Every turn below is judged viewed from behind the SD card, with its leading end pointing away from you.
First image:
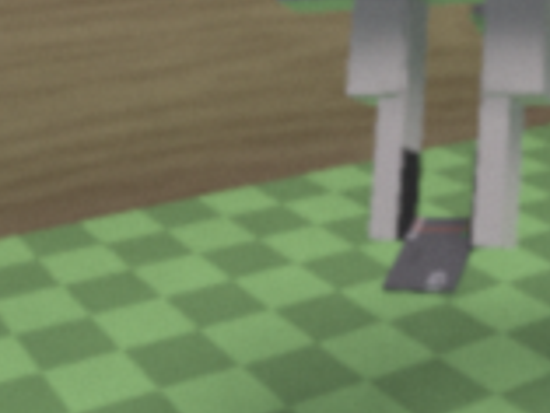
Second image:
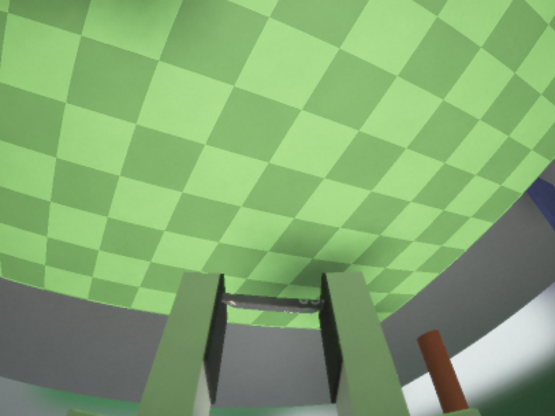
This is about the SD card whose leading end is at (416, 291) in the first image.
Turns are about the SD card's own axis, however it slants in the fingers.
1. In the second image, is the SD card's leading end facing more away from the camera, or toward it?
Away
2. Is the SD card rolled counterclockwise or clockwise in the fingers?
Clockwise
